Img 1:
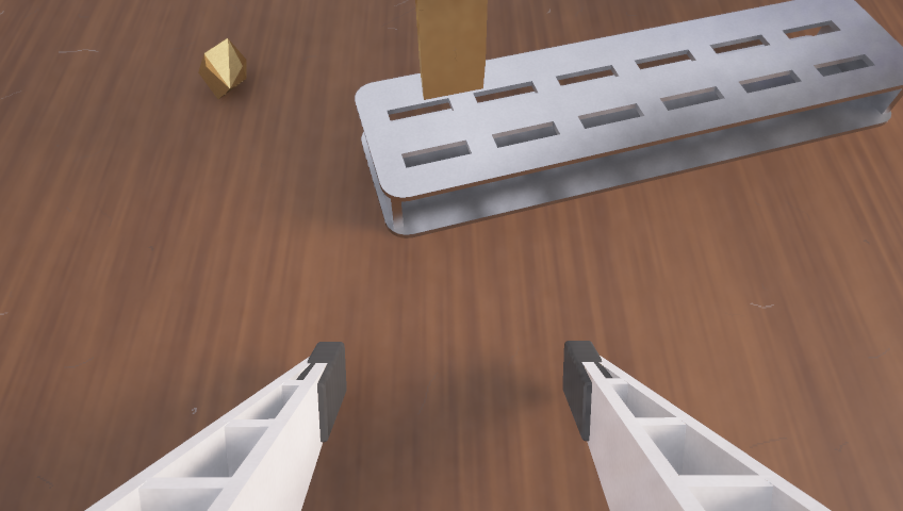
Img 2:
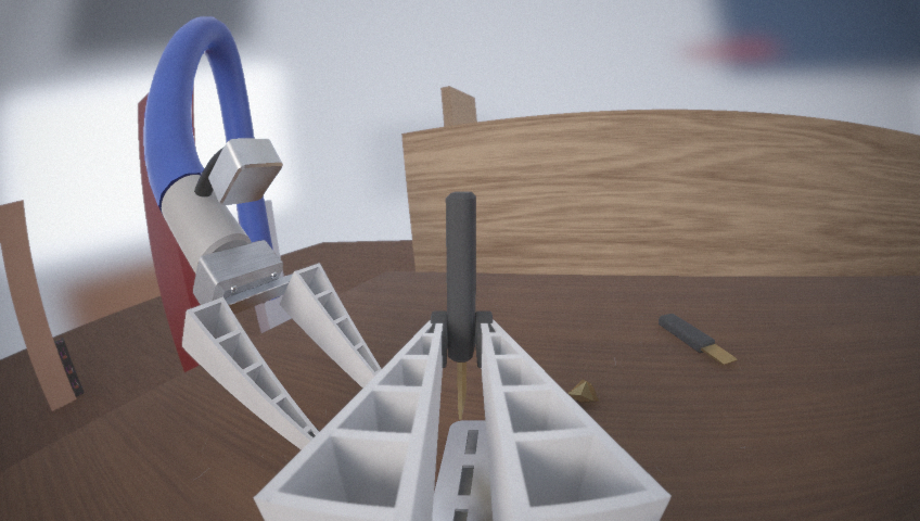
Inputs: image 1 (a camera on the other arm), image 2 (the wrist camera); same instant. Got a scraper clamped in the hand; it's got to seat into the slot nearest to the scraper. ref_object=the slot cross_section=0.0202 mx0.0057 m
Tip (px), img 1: (453, 93)
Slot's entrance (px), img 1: (436, 153)
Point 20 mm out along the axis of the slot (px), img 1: (435, 103)
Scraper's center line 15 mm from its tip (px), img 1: (452, 43)
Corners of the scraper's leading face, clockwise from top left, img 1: (423, 97), (482, 86), (483, 88), (424, 100)
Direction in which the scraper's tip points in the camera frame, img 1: [0.02, 0.60, 0.80]
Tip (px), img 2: (462, 409)
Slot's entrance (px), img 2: (471, 441)
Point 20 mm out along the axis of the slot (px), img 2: (468, 412)
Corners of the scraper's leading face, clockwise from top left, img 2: (463, 400), (465, 400), (461, 419), (459, 419)
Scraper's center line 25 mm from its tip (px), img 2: (462, 365)
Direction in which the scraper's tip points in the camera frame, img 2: [0.01, 0.97, 0.23]
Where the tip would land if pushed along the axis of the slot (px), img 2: (466, 446)
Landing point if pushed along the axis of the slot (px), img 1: (452, 156)
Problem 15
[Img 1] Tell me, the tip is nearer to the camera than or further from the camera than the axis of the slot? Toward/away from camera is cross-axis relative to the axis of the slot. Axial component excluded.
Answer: Nearer
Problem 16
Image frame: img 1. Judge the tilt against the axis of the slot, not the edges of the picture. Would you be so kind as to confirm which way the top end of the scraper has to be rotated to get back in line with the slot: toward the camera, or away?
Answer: Toward
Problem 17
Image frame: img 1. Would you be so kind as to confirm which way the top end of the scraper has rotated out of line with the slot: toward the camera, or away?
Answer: Away
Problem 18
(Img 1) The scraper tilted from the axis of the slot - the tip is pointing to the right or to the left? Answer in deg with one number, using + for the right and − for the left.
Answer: 1
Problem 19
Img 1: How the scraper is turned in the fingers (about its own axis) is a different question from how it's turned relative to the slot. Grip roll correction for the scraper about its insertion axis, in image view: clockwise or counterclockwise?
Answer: counterclockwise
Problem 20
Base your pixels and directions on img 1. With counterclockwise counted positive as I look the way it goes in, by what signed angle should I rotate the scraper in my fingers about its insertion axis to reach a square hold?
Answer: 7°
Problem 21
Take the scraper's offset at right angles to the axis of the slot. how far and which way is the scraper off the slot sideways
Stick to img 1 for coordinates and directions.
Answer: 4.7 mm right
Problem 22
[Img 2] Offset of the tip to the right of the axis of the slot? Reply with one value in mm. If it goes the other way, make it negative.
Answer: -3.0
